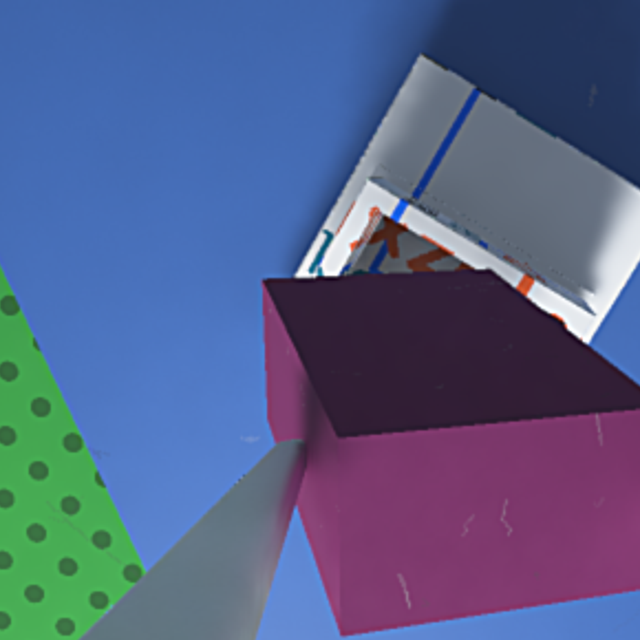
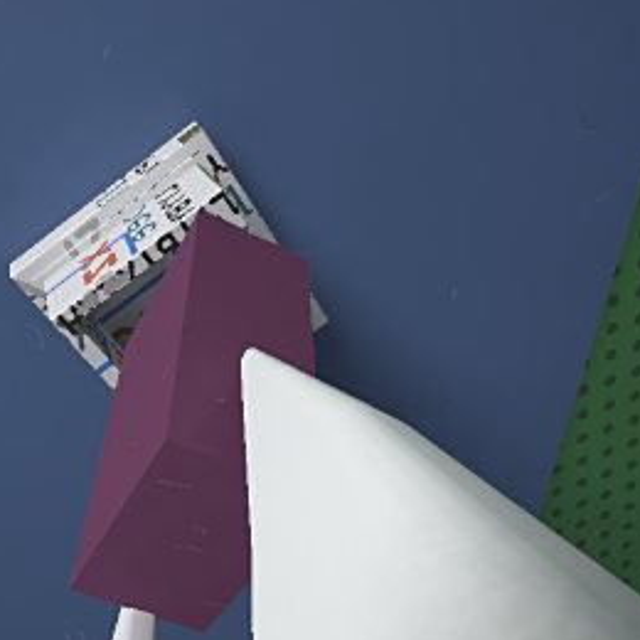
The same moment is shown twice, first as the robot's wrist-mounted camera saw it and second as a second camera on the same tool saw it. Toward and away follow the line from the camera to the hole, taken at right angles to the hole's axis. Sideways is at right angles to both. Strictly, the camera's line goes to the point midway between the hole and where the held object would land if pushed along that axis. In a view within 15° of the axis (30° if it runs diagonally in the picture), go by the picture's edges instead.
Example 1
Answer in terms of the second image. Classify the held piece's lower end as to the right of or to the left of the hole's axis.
Right

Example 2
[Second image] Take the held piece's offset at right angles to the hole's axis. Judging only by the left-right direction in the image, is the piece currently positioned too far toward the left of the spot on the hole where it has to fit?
No

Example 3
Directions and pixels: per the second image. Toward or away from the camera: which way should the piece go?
Away from the camera

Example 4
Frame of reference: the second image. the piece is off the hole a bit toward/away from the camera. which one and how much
toward, 5.4 mm

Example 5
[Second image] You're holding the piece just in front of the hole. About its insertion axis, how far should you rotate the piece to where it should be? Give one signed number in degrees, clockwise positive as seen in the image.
+30°

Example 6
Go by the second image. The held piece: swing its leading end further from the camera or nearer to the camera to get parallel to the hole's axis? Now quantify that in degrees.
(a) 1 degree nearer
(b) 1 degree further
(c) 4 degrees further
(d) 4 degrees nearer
c

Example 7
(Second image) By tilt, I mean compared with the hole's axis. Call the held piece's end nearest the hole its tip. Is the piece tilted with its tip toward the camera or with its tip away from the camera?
It's tilted 4° with its tip toward the camera.

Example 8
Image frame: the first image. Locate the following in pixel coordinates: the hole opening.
(435,328)

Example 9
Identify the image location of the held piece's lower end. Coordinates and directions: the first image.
(380,343)

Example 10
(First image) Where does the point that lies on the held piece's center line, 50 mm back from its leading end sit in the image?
(464,461)

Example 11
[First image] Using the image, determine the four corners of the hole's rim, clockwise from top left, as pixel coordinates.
(376,208), (566,323), (493,442), (304,333)

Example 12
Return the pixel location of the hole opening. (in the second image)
(179,311)

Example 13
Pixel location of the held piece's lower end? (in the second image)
(211,306)

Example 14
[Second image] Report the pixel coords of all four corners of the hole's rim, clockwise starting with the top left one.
(75,322), (218,213), (278,300), (144,399)

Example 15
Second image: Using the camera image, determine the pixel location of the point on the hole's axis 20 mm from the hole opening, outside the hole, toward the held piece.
(197,344)

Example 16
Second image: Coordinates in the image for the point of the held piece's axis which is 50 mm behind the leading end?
(195,470)

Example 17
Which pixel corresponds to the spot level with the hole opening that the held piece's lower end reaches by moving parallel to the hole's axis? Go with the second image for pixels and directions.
(194,278)

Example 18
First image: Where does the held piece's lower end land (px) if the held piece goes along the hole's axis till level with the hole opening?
(389,328)

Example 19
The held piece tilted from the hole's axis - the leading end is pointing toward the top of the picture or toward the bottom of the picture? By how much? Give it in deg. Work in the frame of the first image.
Up, 10 degrees

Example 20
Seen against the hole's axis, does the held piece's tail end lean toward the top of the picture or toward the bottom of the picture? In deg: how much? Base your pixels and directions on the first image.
Down, 10 degrees
